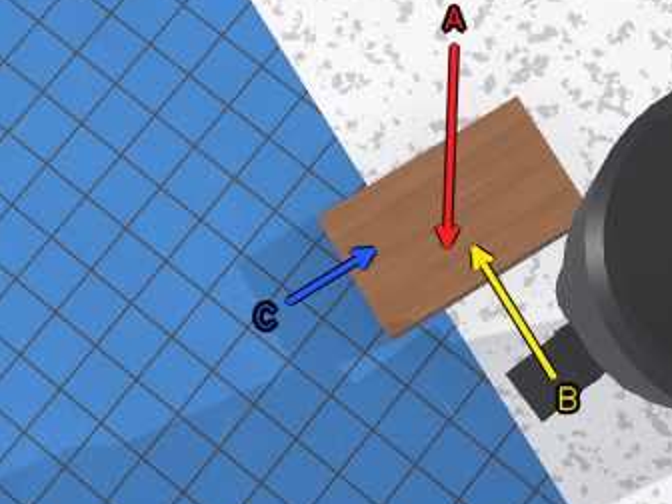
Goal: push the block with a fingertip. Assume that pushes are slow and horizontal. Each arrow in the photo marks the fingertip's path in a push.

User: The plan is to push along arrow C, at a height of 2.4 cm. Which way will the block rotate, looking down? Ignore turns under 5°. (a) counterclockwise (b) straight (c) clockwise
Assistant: b
